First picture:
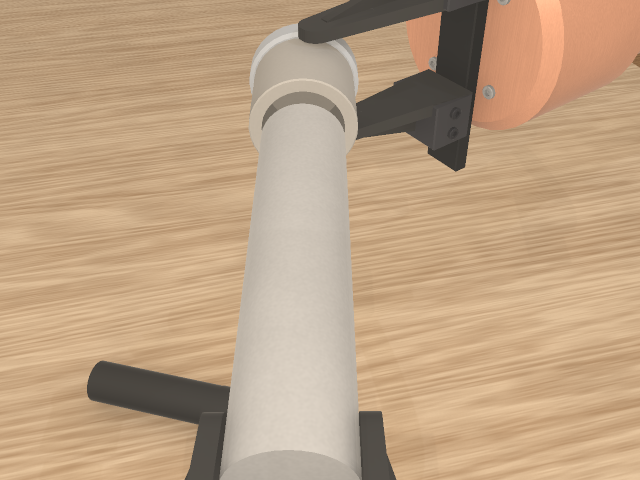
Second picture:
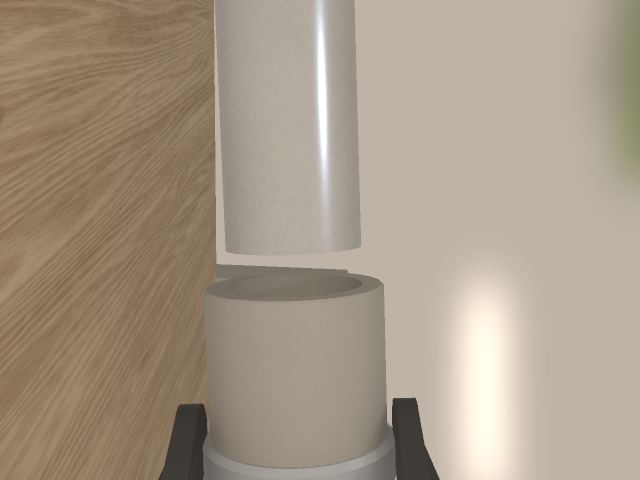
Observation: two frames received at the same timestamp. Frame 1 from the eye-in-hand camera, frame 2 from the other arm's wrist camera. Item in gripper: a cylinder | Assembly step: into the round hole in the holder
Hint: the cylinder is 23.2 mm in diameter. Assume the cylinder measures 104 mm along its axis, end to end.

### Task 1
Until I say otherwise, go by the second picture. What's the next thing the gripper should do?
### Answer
It's lined up and straight, so guide it straight in.
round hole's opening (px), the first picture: (303, 128)
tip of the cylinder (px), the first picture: (303, 140)
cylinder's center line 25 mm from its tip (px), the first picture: (301, 195)
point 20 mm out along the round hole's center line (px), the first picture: (302, 169)
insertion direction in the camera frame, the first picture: [-0.01, -0.64, 0.77]
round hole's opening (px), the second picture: (294, 284)
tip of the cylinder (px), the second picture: (293, 247)
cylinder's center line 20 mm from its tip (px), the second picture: (289, 129)
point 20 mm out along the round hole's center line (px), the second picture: (289, 168)
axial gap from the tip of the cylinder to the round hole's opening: 6.5 mm
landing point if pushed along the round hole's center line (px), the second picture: (294, 284)
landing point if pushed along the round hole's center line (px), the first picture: (303, 128)
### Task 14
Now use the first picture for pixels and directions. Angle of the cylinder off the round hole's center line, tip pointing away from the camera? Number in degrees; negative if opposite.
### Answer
0.0
